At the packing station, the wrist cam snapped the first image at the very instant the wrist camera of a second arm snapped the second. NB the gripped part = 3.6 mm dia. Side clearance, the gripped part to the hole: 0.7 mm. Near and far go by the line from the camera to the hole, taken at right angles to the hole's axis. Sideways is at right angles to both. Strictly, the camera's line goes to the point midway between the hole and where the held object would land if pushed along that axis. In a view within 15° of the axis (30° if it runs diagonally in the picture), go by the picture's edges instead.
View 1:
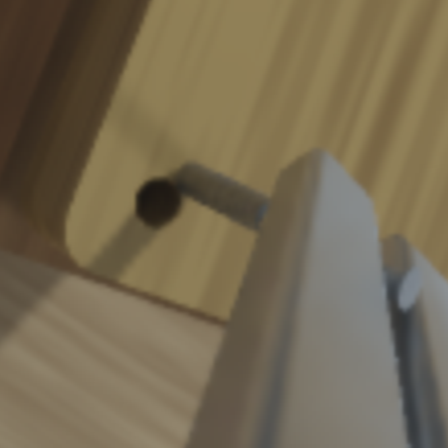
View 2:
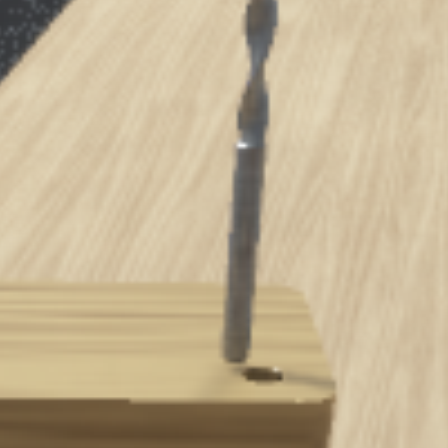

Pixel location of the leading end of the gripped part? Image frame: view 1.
(190, 178)

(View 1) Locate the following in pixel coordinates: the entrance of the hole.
(158, 202)

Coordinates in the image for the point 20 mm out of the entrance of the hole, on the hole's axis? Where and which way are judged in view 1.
(225, 242)

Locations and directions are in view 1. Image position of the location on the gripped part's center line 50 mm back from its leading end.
(392, 279)

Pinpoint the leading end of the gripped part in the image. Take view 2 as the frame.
(234, 358)

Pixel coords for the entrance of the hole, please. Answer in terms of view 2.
(262, 374)

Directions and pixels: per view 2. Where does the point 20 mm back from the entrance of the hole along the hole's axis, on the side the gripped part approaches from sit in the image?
(280, 196)

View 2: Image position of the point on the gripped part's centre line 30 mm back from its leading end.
(256, 78)

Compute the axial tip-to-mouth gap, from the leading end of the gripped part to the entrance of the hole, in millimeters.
1.2 mm

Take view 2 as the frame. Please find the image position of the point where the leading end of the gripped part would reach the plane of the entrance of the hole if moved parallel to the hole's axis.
(234, 368)

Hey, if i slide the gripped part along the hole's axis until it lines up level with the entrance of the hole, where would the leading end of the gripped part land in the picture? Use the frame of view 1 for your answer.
(186, 176)

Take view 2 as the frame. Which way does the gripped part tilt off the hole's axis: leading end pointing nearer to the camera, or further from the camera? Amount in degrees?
Further, 1°

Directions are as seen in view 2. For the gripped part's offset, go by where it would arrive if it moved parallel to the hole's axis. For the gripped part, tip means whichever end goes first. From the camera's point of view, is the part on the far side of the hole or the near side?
The far side

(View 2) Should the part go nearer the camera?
Yes

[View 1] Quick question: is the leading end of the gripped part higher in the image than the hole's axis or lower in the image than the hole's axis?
Higher

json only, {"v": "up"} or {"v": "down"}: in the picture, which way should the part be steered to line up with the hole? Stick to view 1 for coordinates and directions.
{"v": "down"}

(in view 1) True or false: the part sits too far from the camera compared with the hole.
True
